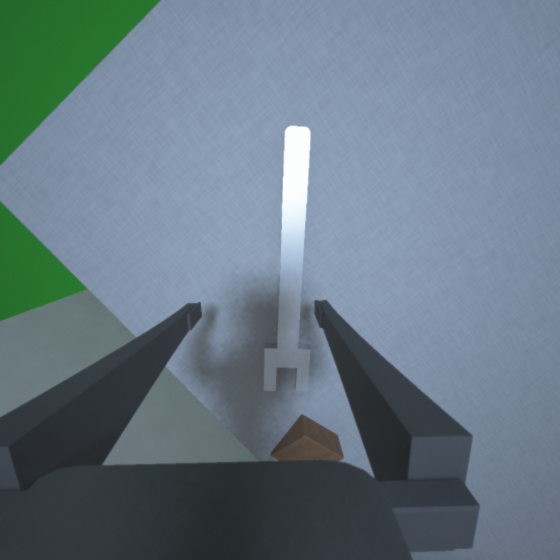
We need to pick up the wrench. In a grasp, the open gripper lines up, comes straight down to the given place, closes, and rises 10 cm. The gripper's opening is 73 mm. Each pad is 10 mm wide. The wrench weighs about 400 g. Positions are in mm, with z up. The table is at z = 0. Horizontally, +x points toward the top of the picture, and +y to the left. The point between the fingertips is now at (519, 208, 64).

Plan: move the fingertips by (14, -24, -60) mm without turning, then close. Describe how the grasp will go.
It's held firmly, and lifts cleanly.

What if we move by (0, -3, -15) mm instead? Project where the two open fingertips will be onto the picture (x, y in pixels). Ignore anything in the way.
(212, 302) and (315, 300)

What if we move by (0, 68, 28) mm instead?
(62, 326) and (196, 323)

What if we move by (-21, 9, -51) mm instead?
(209, 312) and (295, 311)

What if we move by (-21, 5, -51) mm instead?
(213, 313) and (299, 311)

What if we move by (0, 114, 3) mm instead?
(19, 311) and (135, 309)

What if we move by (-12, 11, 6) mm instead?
(183, 330) and (298, 328)

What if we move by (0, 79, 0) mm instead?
(78, 309) and (192, 307)

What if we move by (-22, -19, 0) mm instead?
(231, 340) and (341, 338)
